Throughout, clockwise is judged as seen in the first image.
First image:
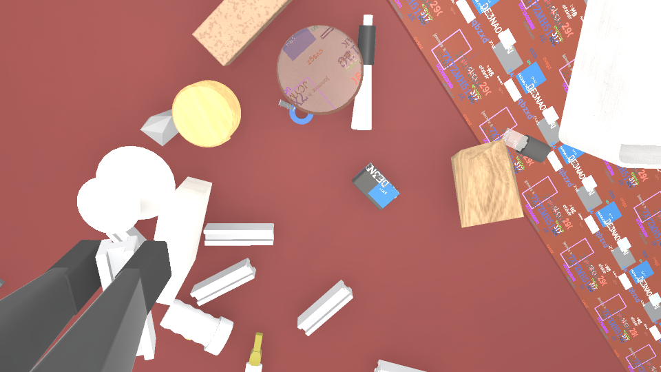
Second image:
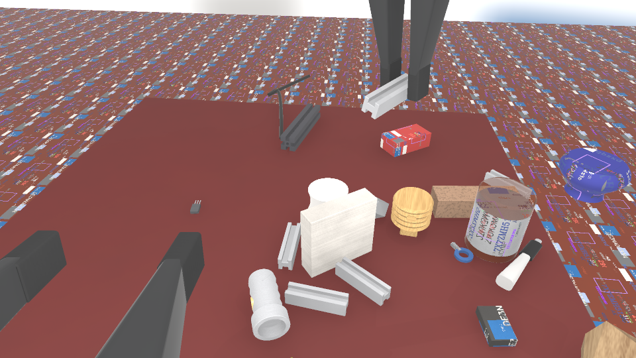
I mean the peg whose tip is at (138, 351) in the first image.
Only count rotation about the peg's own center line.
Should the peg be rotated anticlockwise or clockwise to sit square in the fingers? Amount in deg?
Clockwise, 18°

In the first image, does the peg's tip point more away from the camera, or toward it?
Away

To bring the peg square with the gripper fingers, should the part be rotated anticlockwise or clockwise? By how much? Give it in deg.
Clockwise, 18°
